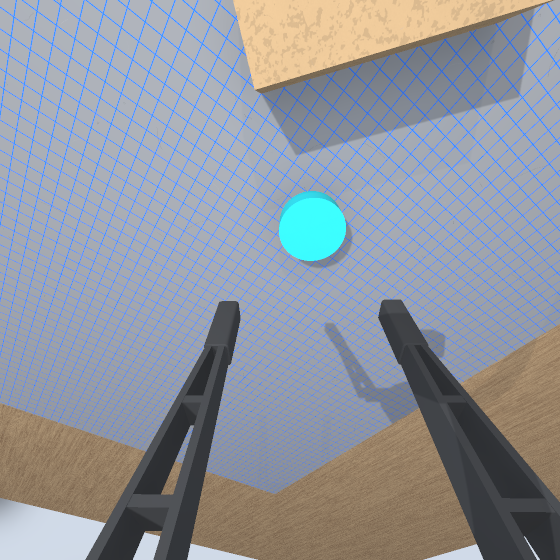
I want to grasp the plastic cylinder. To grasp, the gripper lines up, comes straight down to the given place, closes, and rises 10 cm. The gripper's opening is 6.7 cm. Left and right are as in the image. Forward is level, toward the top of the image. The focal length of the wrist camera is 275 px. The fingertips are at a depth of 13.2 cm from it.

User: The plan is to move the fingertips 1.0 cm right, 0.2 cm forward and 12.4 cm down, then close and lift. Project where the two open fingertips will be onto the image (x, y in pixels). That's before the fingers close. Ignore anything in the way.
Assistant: (272, 219) and (350, 217)

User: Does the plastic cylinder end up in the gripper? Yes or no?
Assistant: Yes

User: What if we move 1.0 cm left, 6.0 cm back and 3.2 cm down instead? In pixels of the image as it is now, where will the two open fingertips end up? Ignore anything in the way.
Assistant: (238, 349) and (334, 349)

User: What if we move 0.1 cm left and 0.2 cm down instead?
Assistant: (239, 307) and (376, 306)

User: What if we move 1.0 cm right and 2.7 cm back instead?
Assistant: (261, 349) and (387, 349)

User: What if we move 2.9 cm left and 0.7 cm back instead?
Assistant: (183, 321) and (318, 320)

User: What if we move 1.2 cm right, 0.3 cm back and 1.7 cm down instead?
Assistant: (267, 295) and (392, 294)

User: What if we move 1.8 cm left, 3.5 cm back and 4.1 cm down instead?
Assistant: (225, 312) and (324, 311)

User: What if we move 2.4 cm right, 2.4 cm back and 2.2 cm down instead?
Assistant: (287, 319) and (401, 319)

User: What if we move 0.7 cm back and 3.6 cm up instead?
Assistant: (228, 381) and (403, 381)
